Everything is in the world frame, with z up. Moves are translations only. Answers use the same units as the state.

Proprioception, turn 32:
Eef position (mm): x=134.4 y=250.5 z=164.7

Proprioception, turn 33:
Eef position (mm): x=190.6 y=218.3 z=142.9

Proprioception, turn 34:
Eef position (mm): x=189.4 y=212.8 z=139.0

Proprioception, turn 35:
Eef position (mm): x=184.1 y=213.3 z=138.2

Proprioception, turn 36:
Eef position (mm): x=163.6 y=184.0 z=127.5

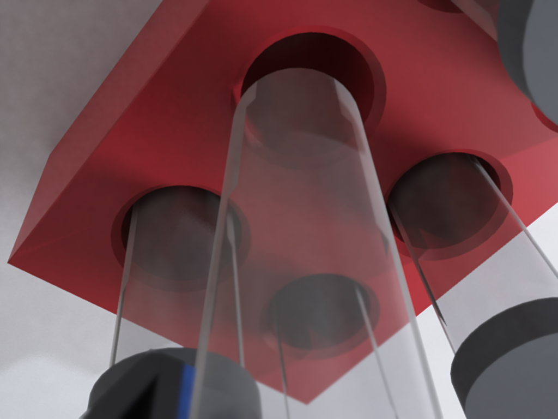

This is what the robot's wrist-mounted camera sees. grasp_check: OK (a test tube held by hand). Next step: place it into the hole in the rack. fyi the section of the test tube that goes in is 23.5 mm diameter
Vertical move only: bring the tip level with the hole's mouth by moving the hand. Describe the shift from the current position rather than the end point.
x=0.0 y=0.0 z=-10.2

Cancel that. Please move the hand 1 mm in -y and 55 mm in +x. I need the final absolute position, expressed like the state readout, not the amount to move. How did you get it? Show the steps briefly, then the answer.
Now at x=163.6 y=184.0 z=127.5
Move by x=55.0 y=-1.0 z=0.0
x: 163.6 + 55.0 = 218.6
y: 184.0 - 1.0 = 183.0
z: 127.5 + 0.0 = 127.5
=> x=218.6 y=183.0 z=127.5

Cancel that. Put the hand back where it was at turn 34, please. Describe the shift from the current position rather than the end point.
x=25.8 y=28.8 z=11.5
